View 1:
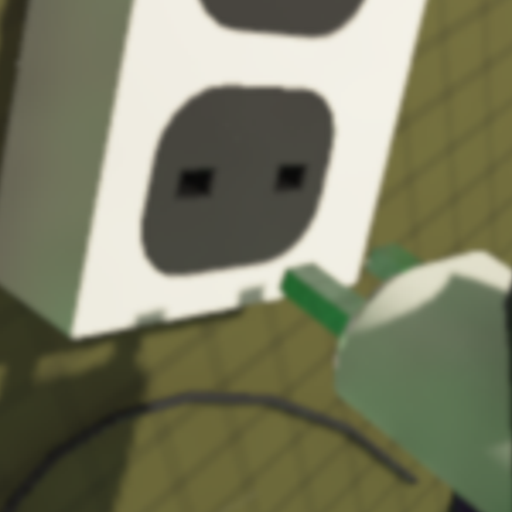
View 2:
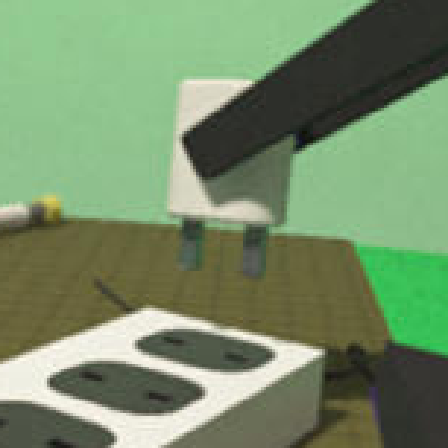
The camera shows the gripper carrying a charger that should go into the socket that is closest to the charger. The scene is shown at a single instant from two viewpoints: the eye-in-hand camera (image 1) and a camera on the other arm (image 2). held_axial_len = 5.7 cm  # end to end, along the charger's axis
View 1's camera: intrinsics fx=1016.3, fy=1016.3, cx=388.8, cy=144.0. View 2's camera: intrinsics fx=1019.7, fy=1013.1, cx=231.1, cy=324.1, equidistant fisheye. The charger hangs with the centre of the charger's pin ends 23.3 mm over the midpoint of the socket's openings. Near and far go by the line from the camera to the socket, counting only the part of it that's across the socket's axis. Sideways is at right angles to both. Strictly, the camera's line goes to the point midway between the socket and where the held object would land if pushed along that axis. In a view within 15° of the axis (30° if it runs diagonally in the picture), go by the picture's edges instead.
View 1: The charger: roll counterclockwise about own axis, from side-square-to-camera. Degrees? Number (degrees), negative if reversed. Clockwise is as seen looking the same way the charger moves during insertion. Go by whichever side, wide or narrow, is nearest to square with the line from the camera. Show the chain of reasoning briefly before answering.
Across its tip, its midline runs from [333, 274] to [342, 252]
Square to the camera, that would run from [330, 273] to [345, 252]
So it's rolled about 28° counterclockwise
Final answer: +28
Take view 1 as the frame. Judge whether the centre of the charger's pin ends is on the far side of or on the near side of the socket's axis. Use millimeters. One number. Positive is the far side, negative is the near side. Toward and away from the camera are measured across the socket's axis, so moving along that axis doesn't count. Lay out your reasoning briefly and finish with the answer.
View 1: tip at [338, 263], socket at [245, 180]
View 2: tip at [220, 272], socket at [205, 349]
Let g be the gap along the axis, d the offset away from view 1's camera, and s the offset downward in view 1
s ≈ 5.2 mm
In view 1 it looks 18.6 mm out along the axis: 0.74 g + 0.67 d - 0.01 s = 18.6
In view 2 it looks 2.8 mm across the axis (right is positive): -0.62 d + 0.79 s = 2.8
Solving: g = 23.3 mm, d = 2.1 mm
Final answer: +2.1
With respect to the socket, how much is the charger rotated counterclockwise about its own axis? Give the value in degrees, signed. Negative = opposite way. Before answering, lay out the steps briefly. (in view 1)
Across its tip, its midline runs from [333, 274] to [342, 252]
Matched to the socket, that would run from [333, 274] to [342, 252]
So it's rolled about 0°
Final answer: 0
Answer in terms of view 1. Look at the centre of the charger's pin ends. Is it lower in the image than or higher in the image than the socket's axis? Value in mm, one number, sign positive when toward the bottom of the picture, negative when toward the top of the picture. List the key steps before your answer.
Tip at [338, 263], socket at [245, 180]
Gap along the axis ≈ 23.3 mm
Pushed straight in, it lands at [239, 211]
Its miss has a component of 30.7 px toward the bottom of the picture
Scale that way ≈ 5.94 px/mm
Offset = 30.7 / 5.94 = 5.2 mm
Final answer: +5.2
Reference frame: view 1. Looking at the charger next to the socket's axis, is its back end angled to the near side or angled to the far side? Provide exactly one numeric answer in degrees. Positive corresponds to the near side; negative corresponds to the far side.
-8
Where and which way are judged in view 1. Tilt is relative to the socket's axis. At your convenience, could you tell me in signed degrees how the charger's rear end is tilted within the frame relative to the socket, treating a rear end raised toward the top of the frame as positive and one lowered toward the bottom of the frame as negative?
-8°
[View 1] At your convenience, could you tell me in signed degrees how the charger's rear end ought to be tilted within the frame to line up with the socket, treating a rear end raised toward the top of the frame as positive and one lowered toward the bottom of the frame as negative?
+8°
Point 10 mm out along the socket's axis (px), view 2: [207, 317]
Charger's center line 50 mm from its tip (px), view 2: [236, 109]
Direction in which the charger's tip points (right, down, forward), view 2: [-0.10, 0.99, 0.11]
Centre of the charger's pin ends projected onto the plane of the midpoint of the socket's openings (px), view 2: [214, 344]
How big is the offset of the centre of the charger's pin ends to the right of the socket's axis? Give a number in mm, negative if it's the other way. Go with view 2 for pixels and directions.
+2.8
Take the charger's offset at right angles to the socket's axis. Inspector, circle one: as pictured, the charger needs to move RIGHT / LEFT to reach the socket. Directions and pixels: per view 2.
Left
